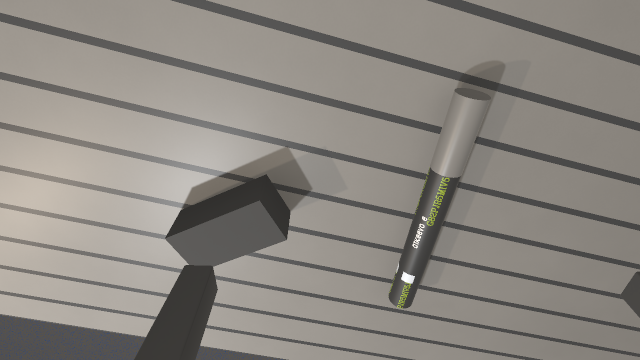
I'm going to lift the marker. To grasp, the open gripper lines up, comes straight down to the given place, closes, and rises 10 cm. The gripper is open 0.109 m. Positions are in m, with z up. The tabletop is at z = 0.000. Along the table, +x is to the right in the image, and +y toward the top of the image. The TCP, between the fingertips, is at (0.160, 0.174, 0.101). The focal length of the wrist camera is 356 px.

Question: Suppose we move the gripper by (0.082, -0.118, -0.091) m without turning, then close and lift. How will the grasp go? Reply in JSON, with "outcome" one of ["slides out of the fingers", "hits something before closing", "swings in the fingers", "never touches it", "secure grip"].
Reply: {"outcome": "hits something before closing"}

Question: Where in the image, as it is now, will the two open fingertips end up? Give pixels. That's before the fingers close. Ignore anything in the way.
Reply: (403, 298) and (570, 300)

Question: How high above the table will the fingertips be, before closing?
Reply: 0.010 m
